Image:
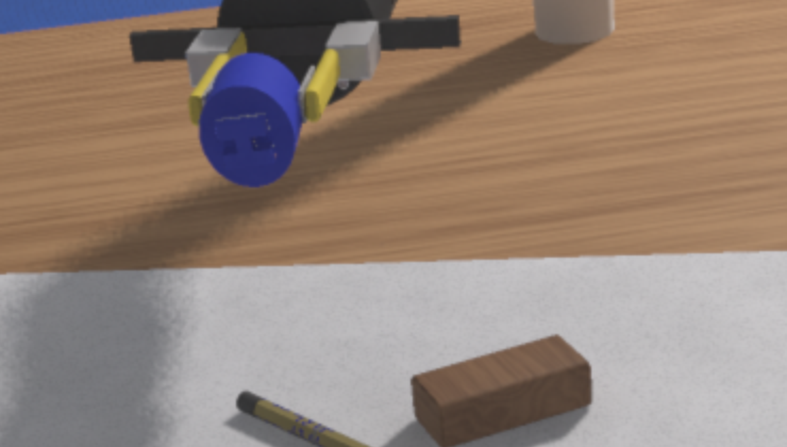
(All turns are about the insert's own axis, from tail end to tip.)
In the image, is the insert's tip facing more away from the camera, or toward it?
toward
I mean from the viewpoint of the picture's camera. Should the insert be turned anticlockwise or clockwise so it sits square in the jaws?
clockwise
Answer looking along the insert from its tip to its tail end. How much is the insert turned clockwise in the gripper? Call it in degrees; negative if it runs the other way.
-4
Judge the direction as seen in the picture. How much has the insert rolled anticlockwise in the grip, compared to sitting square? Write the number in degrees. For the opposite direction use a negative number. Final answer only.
4
